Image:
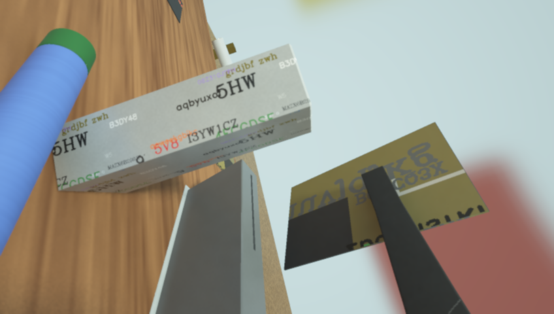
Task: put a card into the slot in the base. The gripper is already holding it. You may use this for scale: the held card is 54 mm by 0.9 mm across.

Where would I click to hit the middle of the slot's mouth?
(252, 206)

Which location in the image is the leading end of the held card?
(288, 223)

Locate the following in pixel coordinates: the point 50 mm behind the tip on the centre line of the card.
(373, 190)

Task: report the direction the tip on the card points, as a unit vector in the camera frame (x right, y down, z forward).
[-0.78, 0.42, 0.46]

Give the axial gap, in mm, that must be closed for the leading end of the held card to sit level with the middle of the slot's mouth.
8.6 mm

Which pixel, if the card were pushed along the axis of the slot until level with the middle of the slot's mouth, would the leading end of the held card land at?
(275, 230)

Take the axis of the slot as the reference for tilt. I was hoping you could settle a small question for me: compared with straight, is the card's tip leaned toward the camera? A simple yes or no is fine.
No

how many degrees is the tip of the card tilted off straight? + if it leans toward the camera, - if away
-16°

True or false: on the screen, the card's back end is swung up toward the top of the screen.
False

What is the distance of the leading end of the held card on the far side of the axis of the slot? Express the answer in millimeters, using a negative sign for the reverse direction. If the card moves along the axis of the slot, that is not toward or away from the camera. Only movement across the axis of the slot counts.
15.5
